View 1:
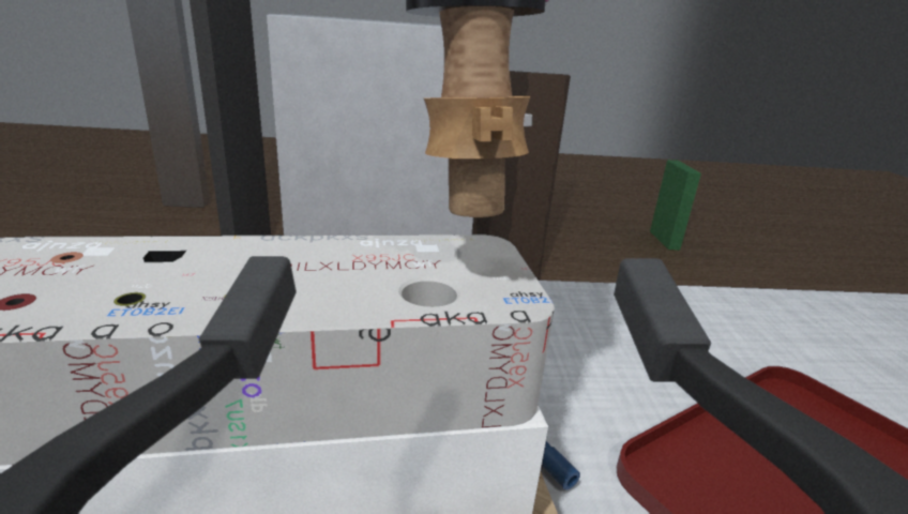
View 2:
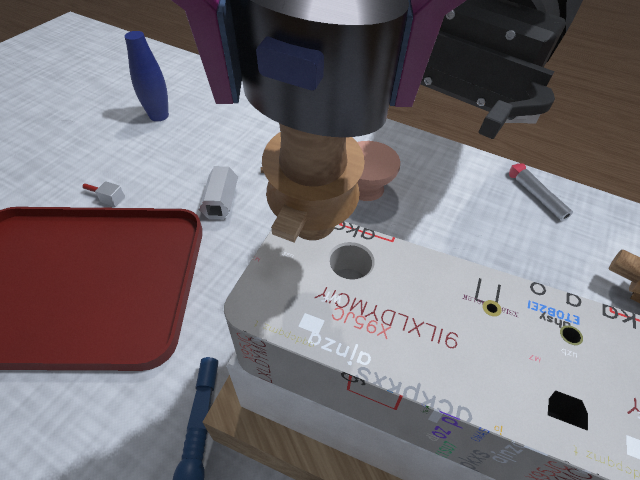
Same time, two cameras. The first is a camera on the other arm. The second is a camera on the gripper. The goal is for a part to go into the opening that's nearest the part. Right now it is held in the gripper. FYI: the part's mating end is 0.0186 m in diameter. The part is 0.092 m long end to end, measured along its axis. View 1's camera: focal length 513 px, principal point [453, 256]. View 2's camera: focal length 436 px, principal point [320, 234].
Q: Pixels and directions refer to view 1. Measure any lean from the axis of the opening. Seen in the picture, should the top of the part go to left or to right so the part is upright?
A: right
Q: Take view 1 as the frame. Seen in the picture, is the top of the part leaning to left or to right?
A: left
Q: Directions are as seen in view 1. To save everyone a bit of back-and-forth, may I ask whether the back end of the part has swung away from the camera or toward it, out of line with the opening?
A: Away
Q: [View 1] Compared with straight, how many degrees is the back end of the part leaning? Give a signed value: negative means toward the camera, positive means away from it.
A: +7°
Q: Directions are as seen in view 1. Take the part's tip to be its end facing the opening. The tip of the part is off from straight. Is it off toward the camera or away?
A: toward
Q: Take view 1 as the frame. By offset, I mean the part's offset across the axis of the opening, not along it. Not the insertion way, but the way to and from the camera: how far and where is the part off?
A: 10.1 mm too far from the camera
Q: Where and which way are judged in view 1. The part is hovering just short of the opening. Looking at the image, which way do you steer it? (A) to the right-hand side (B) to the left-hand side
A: B
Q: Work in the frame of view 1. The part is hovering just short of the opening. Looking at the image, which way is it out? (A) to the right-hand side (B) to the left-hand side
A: A
